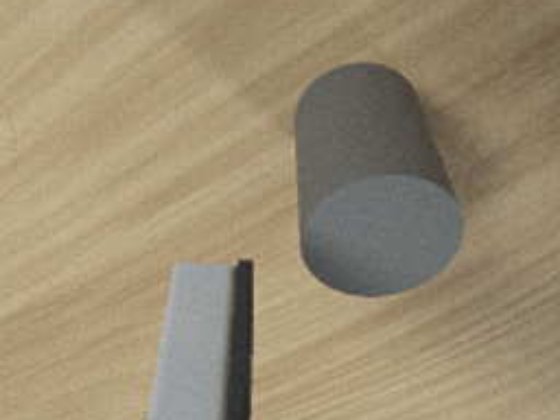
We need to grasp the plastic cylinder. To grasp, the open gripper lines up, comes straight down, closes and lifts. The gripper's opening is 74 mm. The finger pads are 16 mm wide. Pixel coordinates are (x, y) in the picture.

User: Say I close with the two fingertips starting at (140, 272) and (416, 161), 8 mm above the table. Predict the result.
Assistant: A finger hits the plastic cylinder on the way in.
